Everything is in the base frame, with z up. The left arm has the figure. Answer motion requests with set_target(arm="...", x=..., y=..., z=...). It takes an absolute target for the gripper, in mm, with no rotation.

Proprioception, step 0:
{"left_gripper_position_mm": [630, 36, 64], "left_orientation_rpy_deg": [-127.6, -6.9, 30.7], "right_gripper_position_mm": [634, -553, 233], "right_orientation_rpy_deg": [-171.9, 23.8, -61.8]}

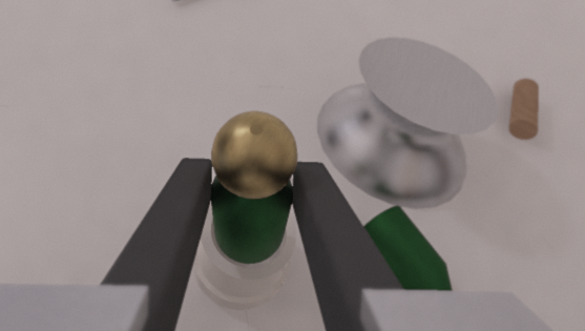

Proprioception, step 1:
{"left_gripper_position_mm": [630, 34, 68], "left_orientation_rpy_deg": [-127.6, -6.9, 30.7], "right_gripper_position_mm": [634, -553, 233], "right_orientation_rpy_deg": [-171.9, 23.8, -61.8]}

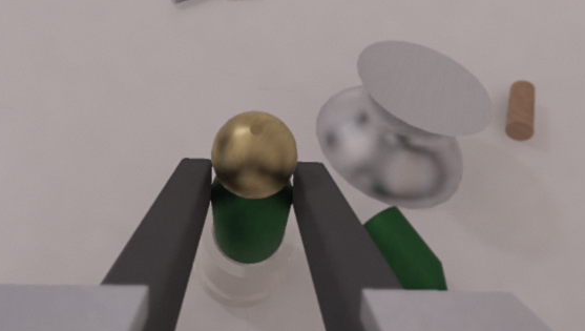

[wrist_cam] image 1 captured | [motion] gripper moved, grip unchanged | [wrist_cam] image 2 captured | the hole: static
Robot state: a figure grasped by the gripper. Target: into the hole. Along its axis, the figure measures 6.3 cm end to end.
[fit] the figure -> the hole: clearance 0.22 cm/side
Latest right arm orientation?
[-171.9, 23.8, -61.8]
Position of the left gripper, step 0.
[630, 36, 64]
